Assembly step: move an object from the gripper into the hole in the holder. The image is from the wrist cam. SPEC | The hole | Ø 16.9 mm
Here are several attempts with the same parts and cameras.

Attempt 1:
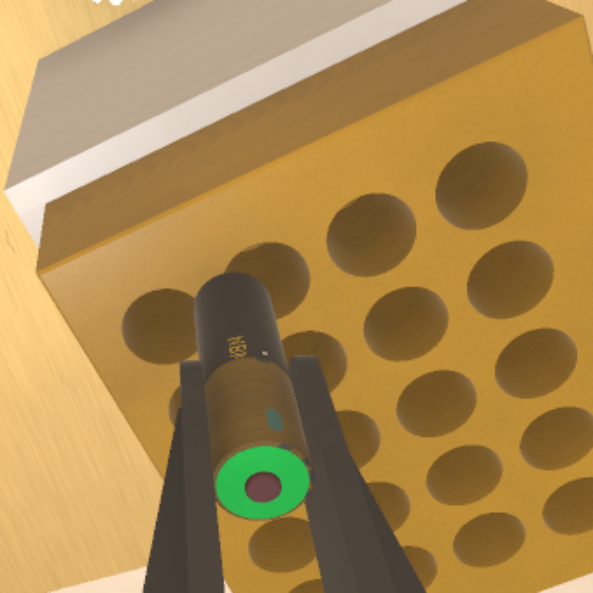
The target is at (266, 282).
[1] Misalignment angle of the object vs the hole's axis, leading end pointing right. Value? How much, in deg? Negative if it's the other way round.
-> 2.8
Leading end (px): (232, 305)
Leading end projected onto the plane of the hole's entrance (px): (228, 291)

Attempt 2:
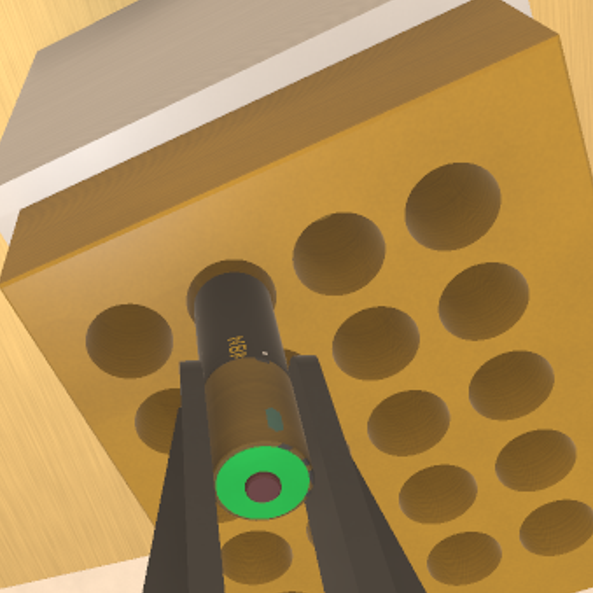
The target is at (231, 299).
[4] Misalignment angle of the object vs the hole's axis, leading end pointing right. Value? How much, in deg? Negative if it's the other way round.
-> 0.0
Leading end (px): (232, 305)
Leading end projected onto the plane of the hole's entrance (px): (231, 299)

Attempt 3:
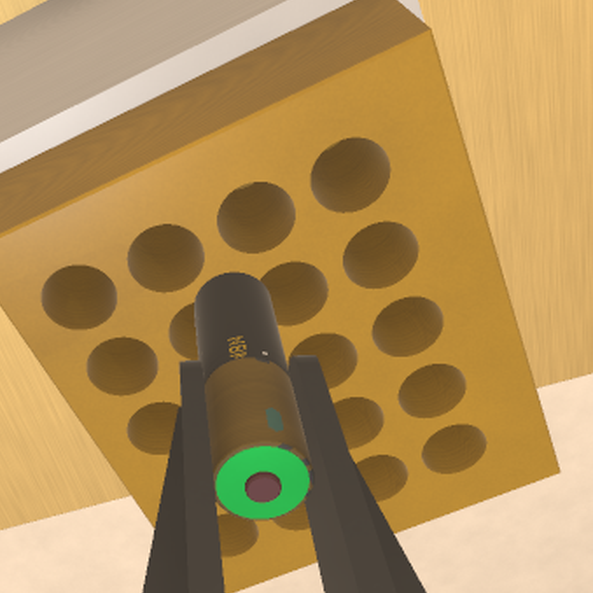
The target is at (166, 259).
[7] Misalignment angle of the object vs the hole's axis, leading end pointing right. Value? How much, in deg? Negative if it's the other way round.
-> 2.6
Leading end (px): (232, 305)
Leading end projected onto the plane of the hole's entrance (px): (212, 229)

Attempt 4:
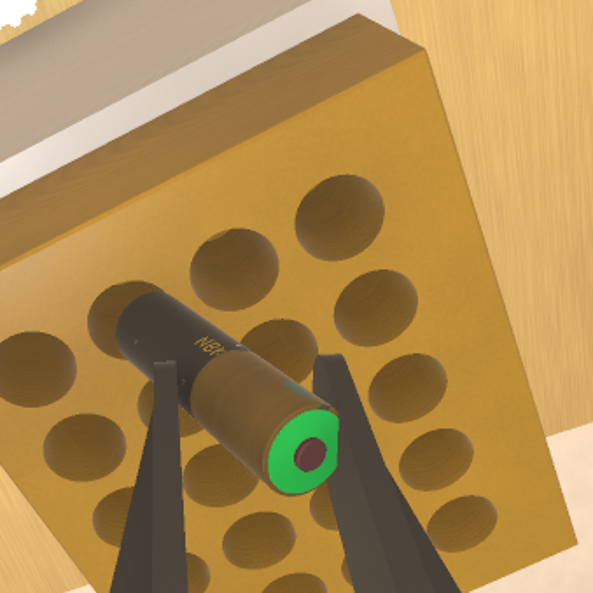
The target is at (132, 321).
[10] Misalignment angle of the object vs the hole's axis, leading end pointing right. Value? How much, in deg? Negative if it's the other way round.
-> -19.4
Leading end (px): (150, 328)
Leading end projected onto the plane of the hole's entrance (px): (147, 319)
